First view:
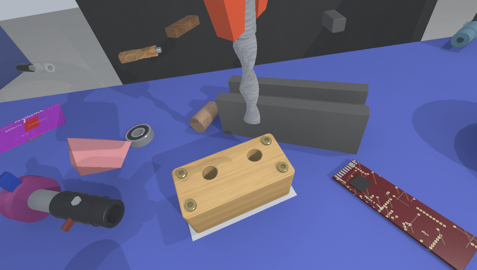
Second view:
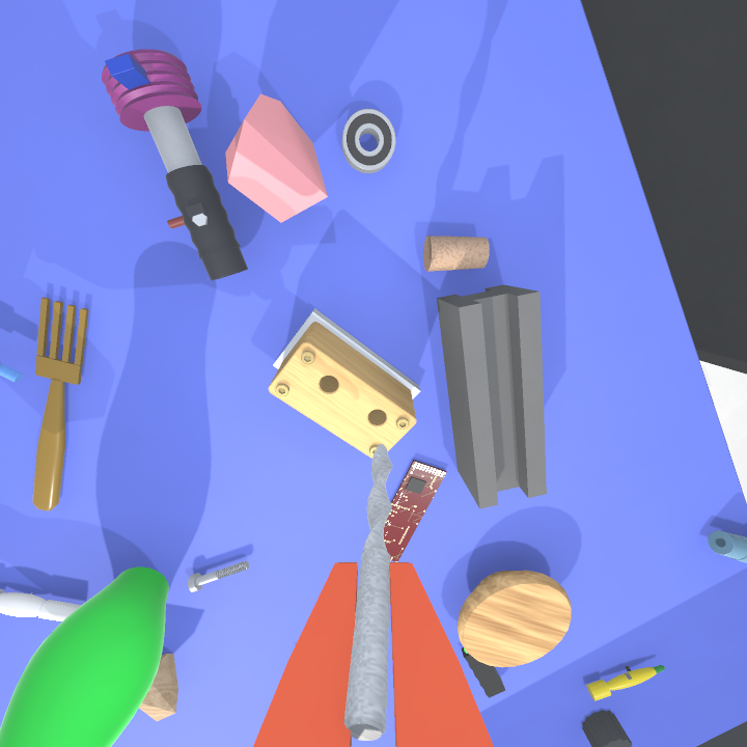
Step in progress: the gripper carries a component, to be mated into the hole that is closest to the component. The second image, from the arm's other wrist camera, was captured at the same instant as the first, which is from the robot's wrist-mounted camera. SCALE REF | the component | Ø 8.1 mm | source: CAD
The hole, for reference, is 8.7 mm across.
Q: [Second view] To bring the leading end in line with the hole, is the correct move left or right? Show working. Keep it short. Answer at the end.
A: Leading end at (383,451), hole at (377,417)
Gap along the axis ≈ 27.3 mm
Pushed straight in, it lands at (381,415)
Its miss has a component of 4.4 px right
Scale that way ≈ 2.17 px/mm
Offset = 4.4 / 2.17 = 2.0 mm
So: Left
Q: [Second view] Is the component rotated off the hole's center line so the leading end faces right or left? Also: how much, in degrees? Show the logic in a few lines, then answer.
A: Leading end at (383,451)
50 mm back along its center line: (375,564)
If it were straight, that would be at (387,565)
The difference has a component of 11.7 px left
At about 3.66 px/mm, that's 11.7 / 3.66 = 3.2 mm
Its tail end leans asin(3.2 / 50) = 4° that way, so its leading end points right
So: 4° right
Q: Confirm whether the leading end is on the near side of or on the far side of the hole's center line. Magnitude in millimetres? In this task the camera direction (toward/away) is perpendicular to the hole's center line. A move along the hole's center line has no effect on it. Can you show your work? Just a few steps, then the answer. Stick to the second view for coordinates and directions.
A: The second view: leading end at (383,451), hole at (377,417)
The first view: leading end at (252,121), hole at (254,154)
Let g be the gap along the axis, d the offset away from the second view's camera, and s the offset to the right in the second view
s ≈ 2.0 mm
In the second view it looks 13.3 mm out along the axis: 0.53 g + 0.84 d - 0.01 s = 13.3
In the first view it looks 16.5 mm out along the axis: 0.53 g - 0.38 d + 0.76 s = 16.5
Solving: g = 27.3 mm, d = -1.4 mm
So: 1.4 mm to the near side
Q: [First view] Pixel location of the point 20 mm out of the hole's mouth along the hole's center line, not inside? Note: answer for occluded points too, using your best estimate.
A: (253,133)
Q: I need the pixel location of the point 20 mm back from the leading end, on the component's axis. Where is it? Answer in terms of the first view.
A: (249,92)
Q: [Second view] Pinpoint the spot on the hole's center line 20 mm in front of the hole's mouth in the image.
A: (377,444)
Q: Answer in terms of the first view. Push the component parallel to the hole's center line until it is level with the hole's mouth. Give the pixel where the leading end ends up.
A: (253,151)
